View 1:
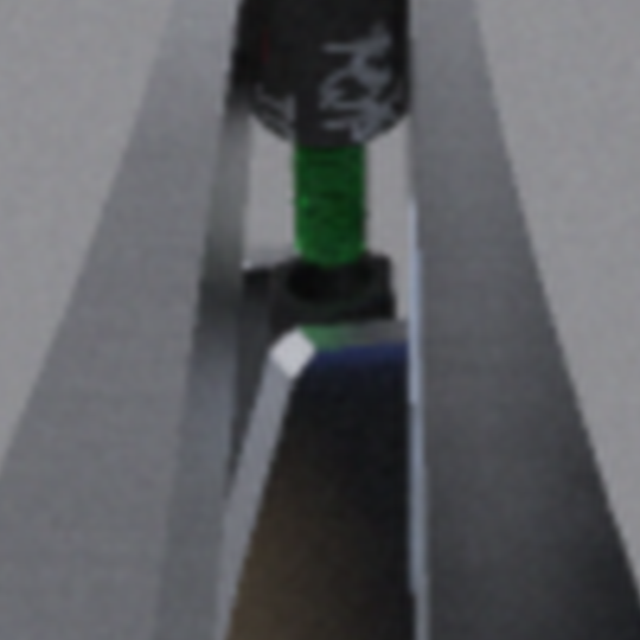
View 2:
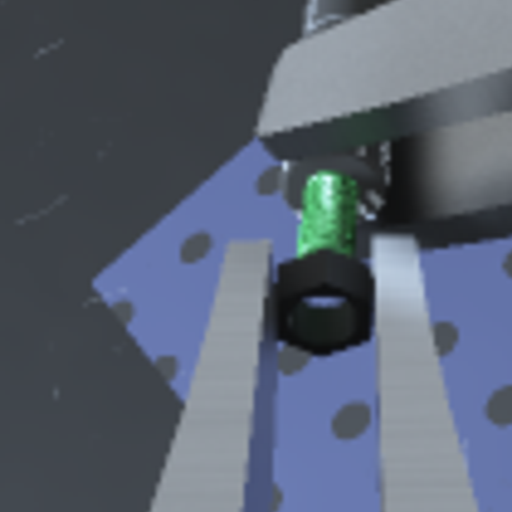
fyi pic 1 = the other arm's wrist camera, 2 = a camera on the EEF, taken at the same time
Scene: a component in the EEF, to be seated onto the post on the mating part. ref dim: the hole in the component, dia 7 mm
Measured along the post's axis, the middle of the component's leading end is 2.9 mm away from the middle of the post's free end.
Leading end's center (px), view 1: [329, 278]
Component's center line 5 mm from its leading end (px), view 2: [324, 320]

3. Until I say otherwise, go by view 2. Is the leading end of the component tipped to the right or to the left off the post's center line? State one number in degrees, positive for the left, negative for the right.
4.6

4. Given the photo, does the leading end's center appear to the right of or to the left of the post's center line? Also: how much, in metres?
Right, 0.0002 m
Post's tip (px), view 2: [324, 265]
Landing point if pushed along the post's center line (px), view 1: [329, 246]
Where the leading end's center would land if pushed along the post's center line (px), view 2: [326, 263]
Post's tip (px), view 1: [331, 244]
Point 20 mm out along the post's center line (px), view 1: [333, 455]
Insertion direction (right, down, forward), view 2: [0.05, -0.58, 0.81]
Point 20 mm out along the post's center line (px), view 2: [308, 413]

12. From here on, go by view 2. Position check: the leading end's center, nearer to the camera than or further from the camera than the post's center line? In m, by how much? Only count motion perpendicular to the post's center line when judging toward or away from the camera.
Nearer, 0.0003 m
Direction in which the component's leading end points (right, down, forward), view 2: [-0.02, -0.64, 0.76]
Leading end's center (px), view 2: [324, 282]

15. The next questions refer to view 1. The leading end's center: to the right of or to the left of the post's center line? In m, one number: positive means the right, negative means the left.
-0.0002
